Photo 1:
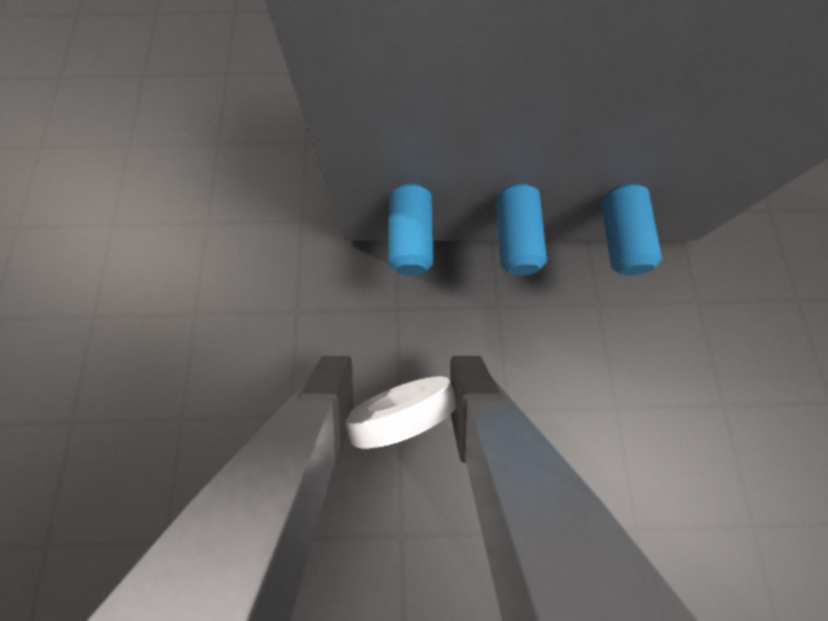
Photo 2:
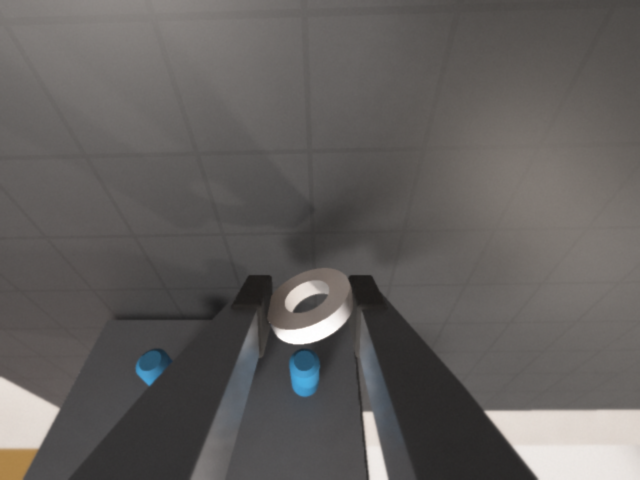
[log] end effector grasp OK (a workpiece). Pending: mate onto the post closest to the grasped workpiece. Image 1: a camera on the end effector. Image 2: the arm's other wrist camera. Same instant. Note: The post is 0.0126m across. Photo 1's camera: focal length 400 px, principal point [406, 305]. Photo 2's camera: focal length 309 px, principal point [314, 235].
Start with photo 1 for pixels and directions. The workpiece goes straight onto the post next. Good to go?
No. Tilt the workpiece's rear end 20° to the left and 17° nearer to the camera, pivoting on its leading end. Shift the workpiece 3.7 mm to the right and 2.5 mm nearer to the camera. Then slide it straight on.
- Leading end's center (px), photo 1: [396, 398]
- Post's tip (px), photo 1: [410, 270]
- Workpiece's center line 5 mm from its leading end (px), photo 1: [403, 416]
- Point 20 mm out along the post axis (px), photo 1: [410, 340]
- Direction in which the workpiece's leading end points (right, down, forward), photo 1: [-0.34, -0.94, -0.01]
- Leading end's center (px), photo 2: [313, 309]
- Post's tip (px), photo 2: [304, 360]
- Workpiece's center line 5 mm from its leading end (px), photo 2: [307, 298]
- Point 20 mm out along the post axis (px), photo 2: [303, 337]
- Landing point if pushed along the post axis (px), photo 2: [313, 354]
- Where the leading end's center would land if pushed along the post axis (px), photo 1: [397, 273]

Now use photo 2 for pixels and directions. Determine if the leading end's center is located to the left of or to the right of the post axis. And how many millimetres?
Right, 3.8 mm

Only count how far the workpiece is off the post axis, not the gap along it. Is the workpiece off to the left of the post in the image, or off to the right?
It's off to the right.
